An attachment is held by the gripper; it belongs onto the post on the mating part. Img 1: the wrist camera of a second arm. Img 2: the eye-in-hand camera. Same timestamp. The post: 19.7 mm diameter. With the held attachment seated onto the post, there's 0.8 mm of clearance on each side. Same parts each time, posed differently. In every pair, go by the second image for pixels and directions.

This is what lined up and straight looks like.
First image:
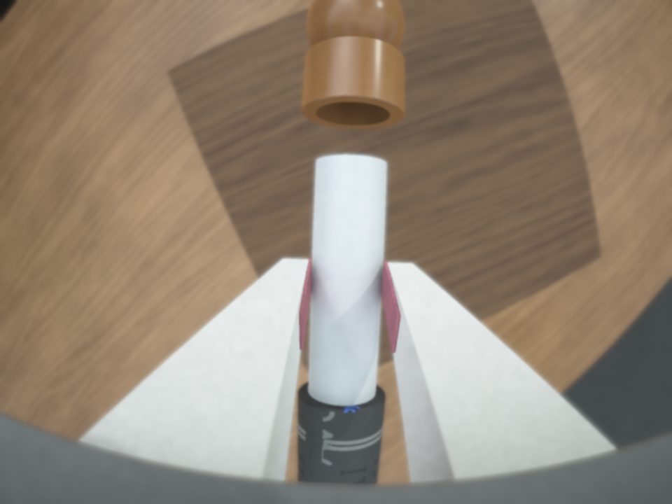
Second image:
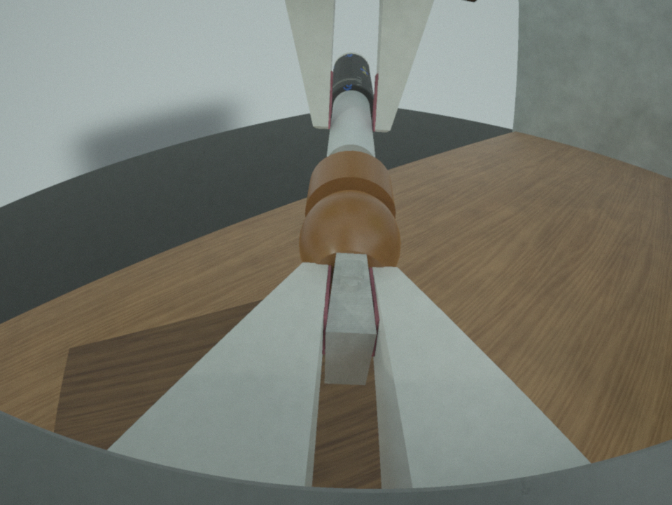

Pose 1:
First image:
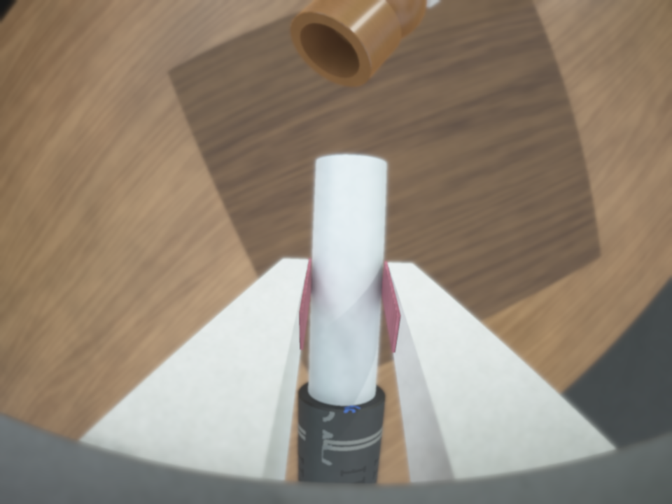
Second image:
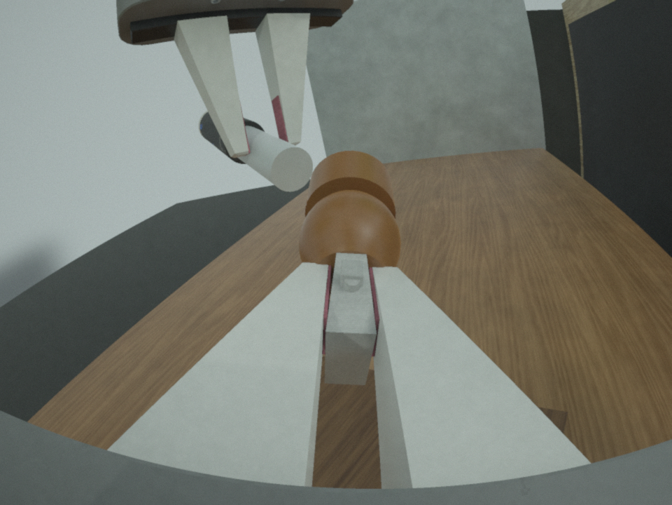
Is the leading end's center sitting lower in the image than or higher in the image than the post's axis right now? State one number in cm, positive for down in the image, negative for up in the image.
-0.55

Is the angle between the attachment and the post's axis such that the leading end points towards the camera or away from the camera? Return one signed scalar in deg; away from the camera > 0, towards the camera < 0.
20

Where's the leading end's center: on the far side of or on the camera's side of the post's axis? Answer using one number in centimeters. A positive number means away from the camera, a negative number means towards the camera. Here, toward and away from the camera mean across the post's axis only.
0.55

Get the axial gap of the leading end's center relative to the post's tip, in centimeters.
3.40 cm

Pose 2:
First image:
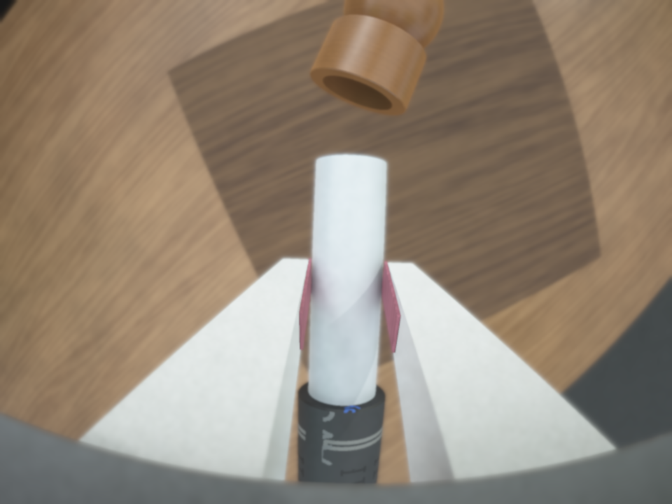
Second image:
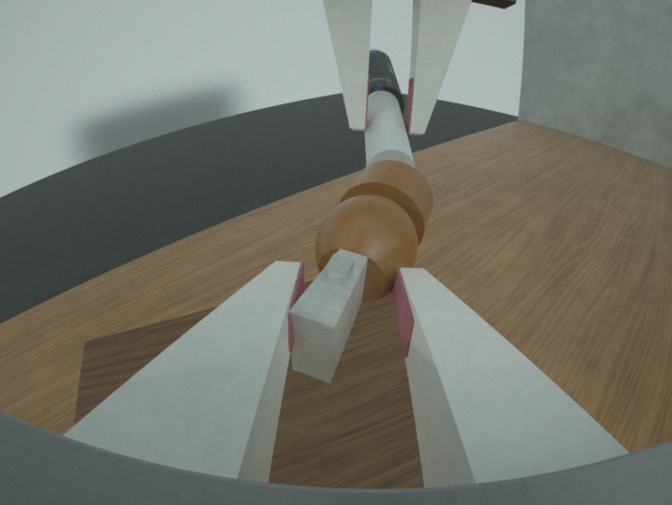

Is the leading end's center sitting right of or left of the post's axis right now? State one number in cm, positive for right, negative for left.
-0.05

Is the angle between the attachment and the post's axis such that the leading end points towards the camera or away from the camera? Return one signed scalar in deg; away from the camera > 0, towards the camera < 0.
9

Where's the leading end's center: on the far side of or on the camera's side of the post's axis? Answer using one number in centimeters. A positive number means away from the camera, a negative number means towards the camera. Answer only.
-0.19

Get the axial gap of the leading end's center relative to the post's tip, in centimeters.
2.02 cm

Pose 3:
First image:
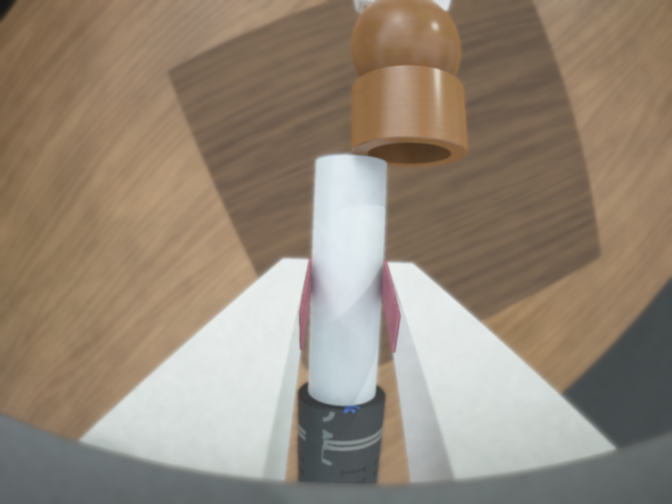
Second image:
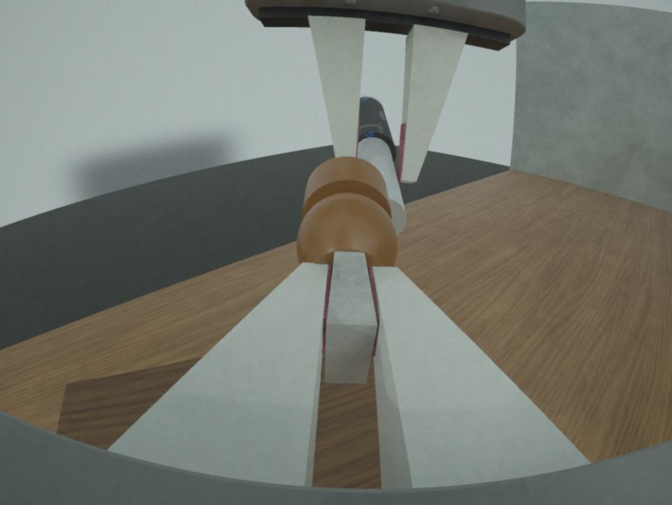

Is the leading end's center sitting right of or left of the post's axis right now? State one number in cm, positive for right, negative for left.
-1.23

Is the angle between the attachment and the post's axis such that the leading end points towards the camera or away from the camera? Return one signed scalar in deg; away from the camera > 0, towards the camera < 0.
-2

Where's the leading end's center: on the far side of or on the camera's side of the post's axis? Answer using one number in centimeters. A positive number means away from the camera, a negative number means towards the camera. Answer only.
-1.33

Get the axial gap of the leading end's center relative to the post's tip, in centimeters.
0.07 cm
